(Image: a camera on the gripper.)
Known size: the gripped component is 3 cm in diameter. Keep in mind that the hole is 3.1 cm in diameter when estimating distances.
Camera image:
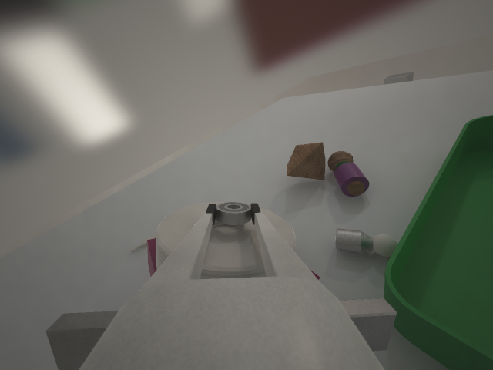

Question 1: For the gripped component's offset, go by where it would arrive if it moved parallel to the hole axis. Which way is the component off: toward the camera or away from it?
Toward the camera, 9 mm.
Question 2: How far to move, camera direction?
9 mm away from the camera.
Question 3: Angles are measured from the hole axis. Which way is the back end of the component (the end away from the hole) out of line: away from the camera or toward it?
Away from the camera
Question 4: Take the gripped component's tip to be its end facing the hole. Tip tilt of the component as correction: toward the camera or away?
As correction, the tip should be tilted 3° away from the camera.
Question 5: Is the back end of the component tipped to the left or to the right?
left
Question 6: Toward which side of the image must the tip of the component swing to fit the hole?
Left
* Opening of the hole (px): (227, 224)
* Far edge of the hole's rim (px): (228, 216)
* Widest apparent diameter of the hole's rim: 34 px
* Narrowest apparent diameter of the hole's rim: 15 px
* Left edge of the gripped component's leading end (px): (215, 217)
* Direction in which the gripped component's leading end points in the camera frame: [-0.04, 0.98, 0.18]
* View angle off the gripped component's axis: 69°
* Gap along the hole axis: 11 mm
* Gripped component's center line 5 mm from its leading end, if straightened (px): (233, 212)
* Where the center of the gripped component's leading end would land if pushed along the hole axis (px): (232, 229)
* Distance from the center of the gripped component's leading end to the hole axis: 10 mm
